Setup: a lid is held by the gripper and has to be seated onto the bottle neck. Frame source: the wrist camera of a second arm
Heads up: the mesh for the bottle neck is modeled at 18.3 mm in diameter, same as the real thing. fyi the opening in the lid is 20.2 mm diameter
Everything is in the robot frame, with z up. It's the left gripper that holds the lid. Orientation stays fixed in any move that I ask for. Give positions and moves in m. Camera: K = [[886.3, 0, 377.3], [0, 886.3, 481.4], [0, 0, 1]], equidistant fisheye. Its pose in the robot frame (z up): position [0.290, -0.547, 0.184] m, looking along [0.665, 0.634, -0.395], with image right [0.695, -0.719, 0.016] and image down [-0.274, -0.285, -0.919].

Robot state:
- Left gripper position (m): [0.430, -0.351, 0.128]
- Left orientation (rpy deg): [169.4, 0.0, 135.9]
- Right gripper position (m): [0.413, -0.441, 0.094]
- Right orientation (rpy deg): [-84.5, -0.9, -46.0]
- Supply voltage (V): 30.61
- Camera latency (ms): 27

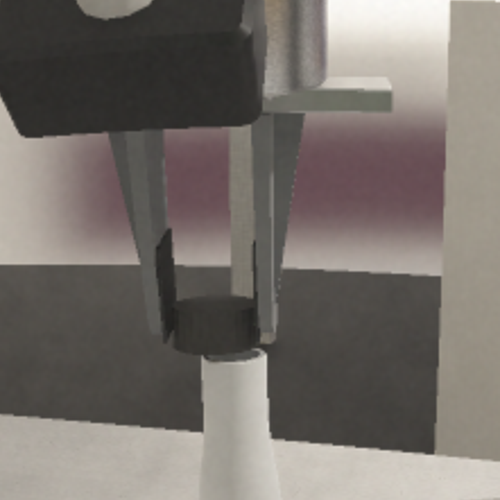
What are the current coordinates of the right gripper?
[0.413, -0.441, 0.094]

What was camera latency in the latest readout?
27 ms

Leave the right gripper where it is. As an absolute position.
[0.413, -0.441, 0.094]
